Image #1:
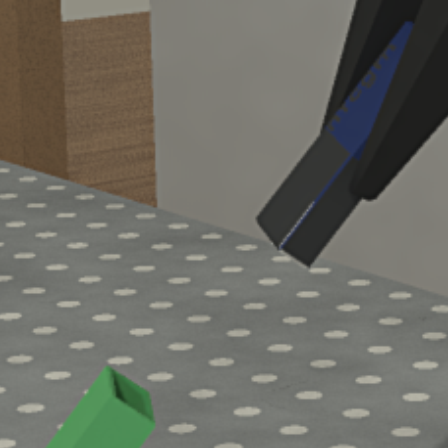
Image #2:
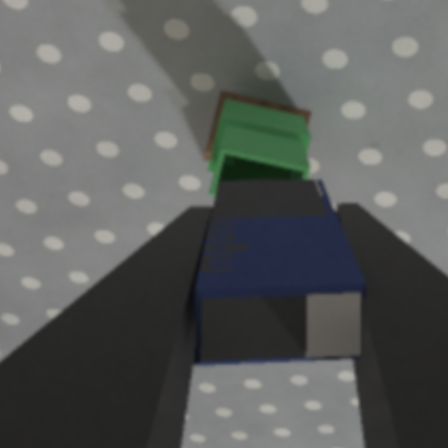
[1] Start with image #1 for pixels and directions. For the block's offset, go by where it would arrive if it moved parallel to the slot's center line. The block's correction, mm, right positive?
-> -7 mm
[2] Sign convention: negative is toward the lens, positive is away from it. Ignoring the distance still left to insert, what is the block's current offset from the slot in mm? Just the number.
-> 2
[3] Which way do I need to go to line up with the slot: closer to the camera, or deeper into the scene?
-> Closer to the camera.
